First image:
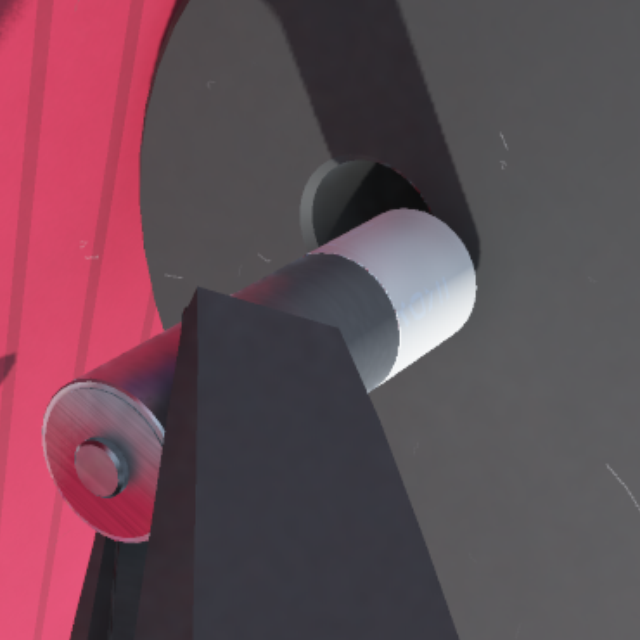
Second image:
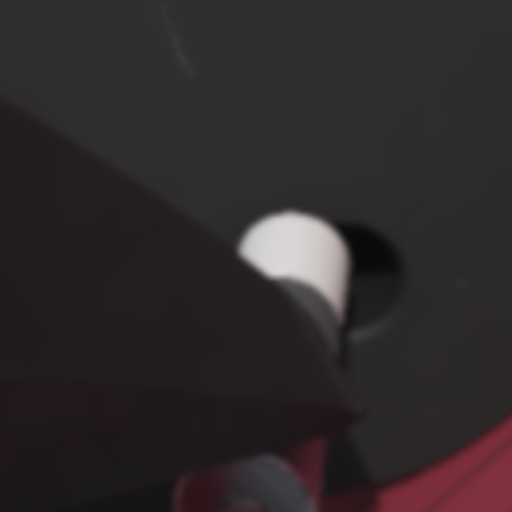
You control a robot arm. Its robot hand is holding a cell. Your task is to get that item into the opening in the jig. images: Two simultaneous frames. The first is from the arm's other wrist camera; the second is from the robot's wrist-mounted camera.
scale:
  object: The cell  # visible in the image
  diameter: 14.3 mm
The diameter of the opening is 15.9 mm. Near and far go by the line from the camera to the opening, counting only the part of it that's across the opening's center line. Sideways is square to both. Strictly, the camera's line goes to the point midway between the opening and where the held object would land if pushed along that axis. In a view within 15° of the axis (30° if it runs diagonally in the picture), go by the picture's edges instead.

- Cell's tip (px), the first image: [414, 275]
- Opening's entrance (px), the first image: [368, 235]
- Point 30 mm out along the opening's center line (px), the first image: [189, 351]
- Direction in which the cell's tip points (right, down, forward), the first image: [0.59, -0.37, 0.72]
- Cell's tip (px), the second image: [293, 263]
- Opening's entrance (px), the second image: [342, 283]
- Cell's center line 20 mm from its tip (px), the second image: [276, 346]
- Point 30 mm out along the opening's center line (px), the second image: [348, 400]
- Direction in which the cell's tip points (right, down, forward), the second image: [0.11, -0.54, 0.83]
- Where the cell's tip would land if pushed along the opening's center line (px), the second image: [293, 253]
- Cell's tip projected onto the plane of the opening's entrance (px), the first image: [430, 264]
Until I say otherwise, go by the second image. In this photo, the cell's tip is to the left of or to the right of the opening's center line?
Left
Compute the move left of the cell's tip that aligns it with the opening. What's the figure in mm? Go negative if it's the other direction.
-6
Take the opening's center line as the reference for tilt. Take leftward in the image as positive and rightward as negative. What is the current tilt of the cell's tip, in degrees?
-5°
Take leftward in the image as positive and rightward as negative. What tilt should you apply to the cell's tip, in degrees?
5°
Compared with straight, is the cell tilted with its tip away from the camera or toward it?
It's tilted with its tip toward the camera.
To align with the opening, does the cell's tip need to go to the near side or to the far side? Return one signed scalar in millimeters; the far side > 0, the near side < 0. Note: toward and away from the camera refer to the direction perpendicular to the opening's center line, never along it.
+4
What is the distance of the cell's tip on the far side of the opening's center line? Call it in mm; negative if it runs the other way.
-4
